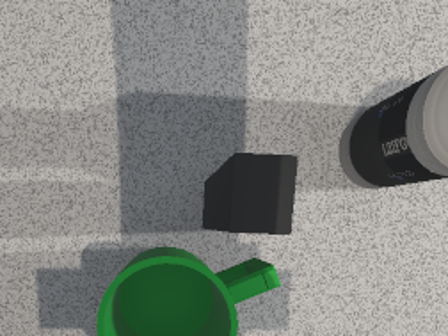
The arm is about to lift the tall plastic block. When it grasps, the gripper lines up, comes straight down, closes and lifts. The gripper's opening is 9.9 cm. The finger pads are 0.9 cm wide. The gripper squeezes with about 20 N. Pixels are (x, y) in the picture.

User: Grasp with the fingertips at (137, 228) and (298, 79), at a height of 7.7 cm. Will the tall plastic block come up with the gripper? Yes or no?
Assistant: No
